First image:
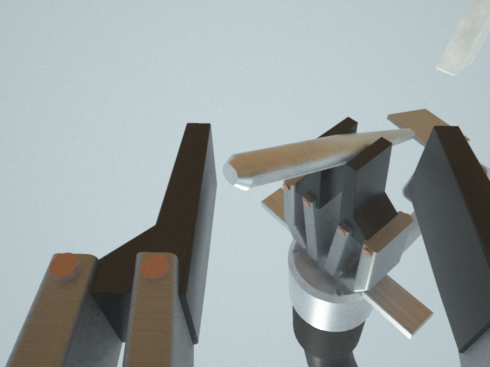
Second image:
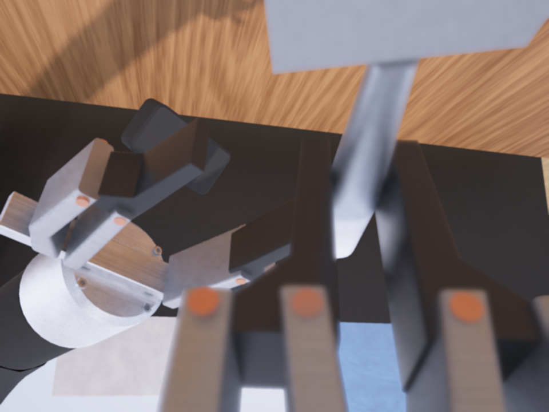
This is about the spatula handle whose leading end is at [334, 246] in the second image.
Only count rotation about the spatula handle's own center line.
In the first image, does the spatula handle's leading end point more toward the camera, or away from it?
toward
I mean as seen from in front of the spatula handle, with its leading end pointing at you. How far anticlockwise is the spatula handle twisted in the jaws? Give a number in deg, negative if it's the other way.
-6
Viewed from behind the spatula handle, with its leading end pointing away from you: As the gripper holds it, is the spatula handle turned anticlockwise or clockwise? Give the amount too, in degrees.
anticlockwise, 6°
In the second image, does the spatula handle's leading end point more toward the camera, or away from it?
away
